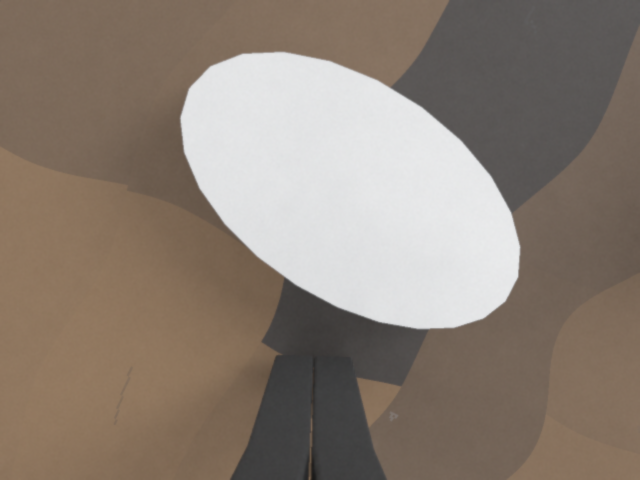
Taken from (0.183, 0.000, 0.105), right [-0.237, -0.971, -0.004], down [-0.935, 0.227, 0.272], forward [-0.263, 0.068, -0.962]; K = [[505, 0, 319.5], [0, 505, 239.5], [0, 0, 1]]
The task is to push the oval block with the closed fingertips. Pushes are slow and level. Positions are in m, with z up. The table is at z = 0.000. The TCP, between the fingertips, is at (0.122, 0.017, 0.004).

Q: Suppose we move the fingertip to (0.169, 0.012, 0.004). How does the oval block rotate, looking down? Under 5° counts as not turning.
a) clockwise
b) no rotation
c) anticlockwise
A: a

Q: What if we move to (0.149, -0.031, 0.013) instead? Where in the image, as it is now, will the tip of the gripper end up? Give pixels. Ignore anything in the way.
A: (524, 235)

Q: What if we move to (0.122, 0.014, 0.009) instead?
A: (321, 396)

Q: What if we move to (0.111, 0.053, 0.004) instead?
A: (176, 460)
